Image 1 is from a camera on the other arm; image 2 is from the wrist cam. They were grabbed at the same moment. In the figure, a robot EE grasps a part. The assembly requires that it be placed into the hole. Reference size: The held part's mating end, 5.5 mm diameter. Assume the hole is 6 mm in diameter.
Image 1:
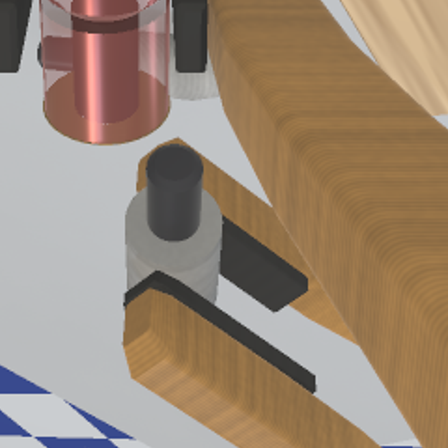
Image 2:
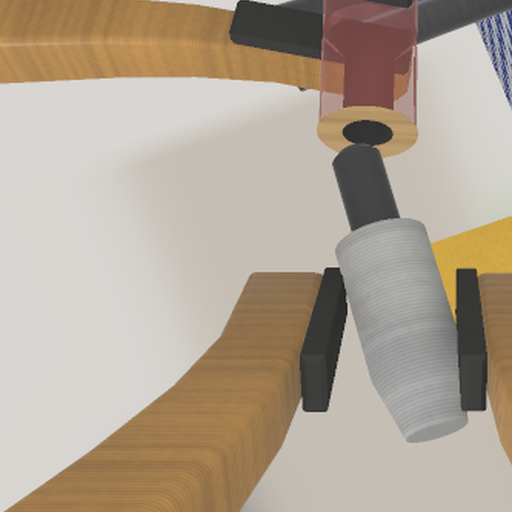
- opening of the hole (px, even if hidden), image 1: (106, 103)
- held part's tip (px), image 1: (174, 163)
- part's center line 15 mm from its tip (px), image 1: (173, 241)
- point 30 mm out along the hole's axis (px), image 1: (111, 323)
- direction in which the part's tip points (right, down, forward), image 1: [-0.01, -0.66, -0.75]
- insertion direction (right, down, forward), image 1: [0.00, -0.84, -0.54]
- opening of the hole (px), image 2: (367, 133)
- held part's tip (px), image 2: (354, 153)
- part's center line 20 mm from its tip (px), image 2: (403, 317)
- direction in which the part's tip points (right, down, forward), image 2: [-0.29, -0.91, 0.29]
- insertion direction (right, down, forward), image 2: [-0.01, -0.95, 0.32]
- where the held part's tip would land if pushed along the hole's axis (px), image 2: (356, 103)
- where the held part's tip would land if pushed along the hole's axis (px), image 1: (175, 111)
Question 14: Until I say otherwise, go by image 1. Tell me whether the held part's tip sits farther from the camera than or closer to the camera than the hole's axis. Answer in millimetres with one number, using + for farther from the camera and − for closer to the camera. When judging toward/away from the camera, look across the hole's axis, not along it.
-1
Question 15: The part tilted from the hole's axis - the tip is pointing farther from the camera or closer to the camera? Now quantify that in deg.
16 degrees closer
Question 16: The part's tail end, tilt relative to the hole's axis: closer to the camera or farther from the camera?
farther
